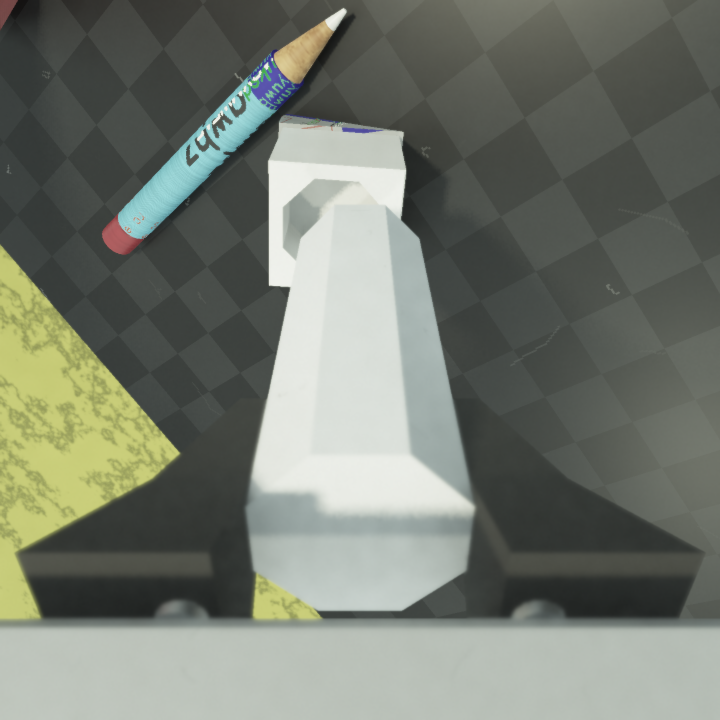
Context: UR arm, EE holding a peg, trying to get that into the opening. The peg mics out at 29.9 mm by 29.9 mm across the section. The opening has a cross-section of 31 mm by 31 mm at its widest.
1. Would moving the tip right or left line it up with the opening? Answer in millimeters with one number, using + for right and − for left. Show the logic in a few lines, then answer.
Tip at (359, 260), opening at (334, 231)
Gap along the axis ≈ 30.2 mm
Pushed straight in, it lands at (359, 220)
Its miss has a component of 25.2 px right
Scale that way ≈ 3.35 px/mm
Offset = 25.2 / 3.35 = 7.5 mm
So: -7.5

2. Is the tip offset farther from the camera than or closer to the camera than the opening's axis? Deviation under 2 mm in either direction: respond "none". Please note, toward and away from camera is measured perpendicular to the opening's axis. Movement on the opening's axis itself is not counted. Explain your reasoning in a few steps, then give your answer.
Tip at (359, 260), opening at (334, 231)
Gap along the axis ≈ 30.2 mm
Pushed straight in, it lands at (359, 220)
Its miss has a component of 12.6 px closer to the camera
Scale that way ≈ 3.2 px/mm
Offset = 12.6 / 3.2 = 3.9 mm
So: closer
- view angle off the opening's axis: 21 degrees
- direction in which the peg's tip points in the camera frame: [0.00, -0.53, 0.85]
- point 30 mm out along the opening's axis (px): (330, 273)
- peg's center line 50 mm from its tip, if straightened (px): (359, 365)
